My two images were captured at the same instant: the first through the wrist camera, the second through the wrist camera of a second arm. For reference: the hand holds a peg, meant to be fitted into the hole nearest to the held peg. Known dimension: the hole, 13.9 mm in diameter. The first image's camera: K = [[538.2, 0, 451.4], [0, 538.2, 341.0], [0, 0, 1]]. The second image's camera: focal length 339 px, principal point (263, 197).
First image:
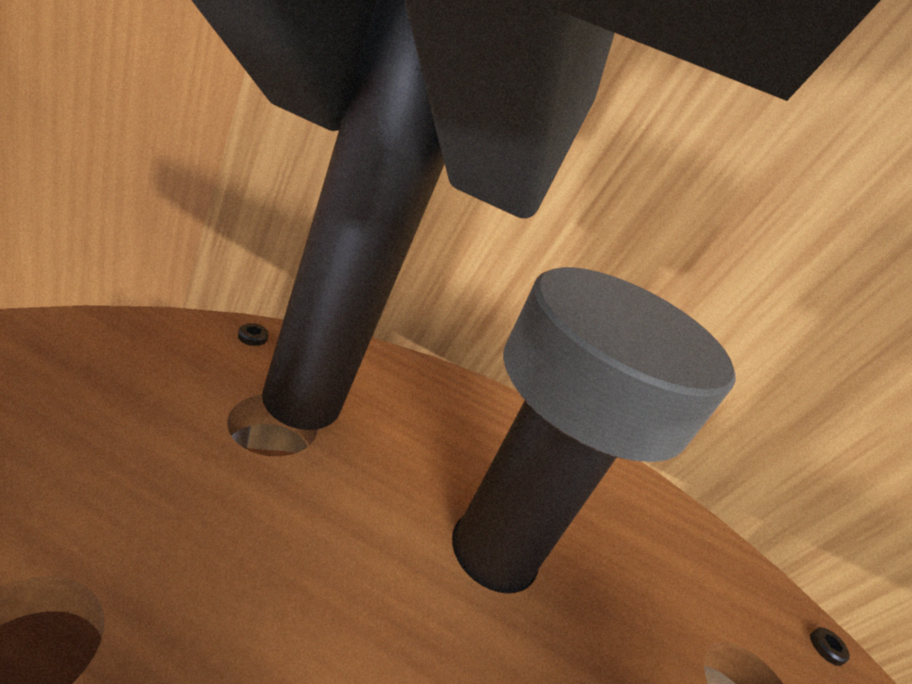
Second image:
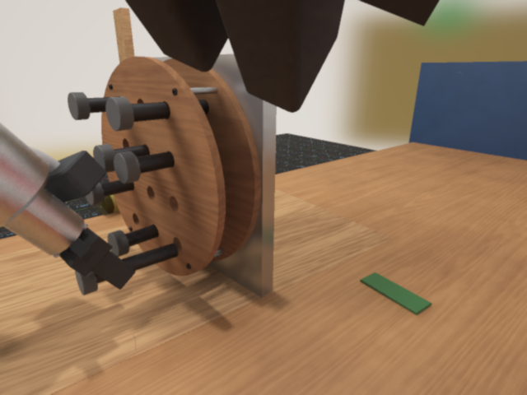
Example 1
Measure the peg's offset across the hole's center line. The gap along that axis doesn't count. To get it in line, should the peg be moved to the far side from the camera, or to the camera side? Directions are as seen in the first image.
To the camera side, 4.1 mm.

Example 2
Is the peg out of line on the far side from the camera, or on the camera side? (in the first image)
On the far side from the camera, 4.1 mm.

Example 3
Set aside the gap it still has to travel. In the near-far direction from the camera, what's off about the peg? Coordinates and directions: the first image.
It's too far from the camera.

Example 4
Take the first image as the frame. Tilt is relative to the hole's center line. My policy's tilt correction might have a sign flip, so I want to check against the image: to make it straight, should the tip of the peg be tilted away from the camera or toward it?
The tip should be tilted toward the camera.

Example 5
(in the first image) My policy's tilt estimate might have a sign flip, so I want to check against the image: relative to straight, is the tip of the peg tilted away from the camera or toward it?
The tip is tilted away from the camera.

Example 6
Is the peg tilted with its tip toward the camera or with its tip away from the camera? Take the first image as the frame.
It's tilted 3° with its tip away from the camera.

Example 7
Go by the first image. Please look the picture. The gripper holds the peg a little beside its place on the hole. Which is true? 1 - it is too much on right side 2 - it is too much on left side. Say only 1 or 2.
1

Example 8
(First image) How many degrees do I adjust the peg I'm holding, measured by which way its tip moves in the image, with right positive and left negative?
4°

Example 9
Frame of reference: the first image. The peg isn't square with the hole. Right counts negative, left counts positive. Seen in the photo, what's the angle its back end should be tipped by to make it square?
4°
